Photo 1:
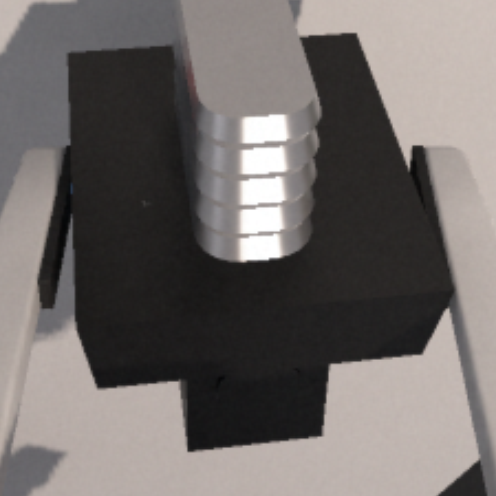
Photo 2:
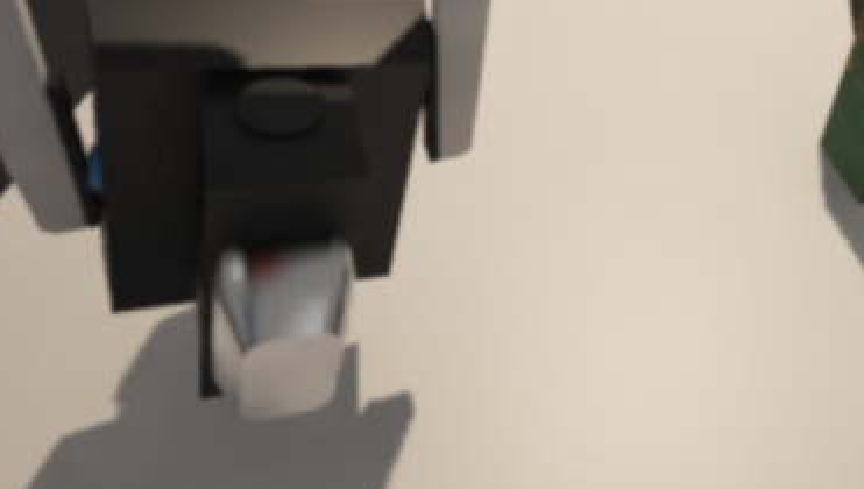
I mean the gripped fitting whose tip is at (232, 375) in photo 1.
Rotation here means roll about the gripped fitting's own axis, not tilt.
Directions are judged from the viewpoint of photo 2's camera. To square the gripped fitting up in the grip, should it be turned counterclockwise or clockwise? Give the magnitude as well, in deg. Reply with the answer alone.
Counterclockwise, 8 deg
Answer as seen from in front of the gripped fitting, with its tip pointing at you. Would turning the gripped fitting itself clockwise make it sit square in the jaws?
No
